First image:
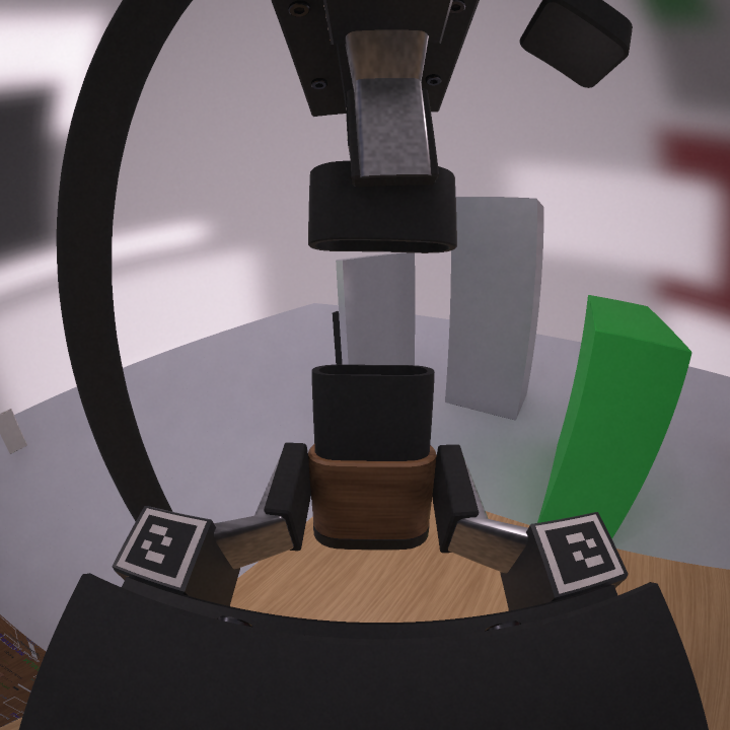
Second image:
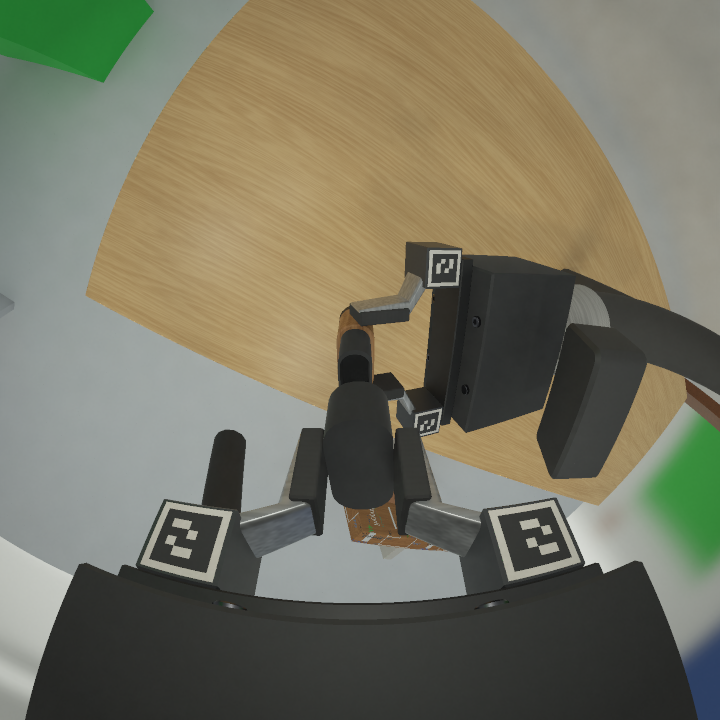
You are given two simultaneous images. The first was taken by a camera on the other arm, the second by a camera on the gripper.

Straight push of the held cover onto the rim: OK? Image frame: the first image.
Not yet. Turn the held cover 4° clockwise, as seen from its rear end. Shift the held cover 2 mm left and 2 mm away from the camera. Then push it straight on.
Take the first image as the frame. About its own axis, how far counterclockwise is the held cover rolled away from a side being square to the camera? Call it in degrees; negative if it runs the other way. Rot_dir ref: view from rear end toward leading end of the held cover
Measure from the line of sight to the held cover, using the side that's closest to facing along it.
6
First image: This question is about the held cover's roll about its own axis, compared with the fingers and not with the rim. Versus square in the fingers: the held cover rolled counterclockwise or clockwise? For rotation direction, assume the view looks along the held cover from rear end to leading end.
Counterclockwise
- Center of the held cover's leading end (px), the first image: (383, 246)
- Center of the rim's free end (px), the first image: (373, 369)
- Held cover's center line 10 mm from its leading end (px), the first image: (383, 203)
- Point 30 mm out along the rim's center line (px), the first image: (373, 239)
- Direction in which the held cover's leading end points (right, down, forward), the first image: [0.00, 0.98, 0.19]
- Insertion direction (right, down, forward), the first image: [0.00, 0.98, 0.19]
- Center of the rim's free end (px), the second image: (355, 385)
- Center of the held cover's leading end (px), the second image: (360, 429)
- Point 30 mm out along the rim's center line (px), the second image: (354, 438)
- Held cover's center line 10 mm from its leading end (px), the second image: (360, 452)
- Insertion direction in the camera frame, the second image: [0.00, -0.45, 0.89]
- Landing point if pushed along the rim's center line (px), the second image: (360, 380)
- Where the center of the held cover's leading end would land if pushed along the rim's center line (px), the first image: (382, 371)
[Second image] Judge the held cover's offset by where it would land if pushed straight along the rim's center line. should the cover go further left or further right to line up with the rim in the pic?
further left
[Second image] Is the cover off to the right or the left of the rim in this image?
The right
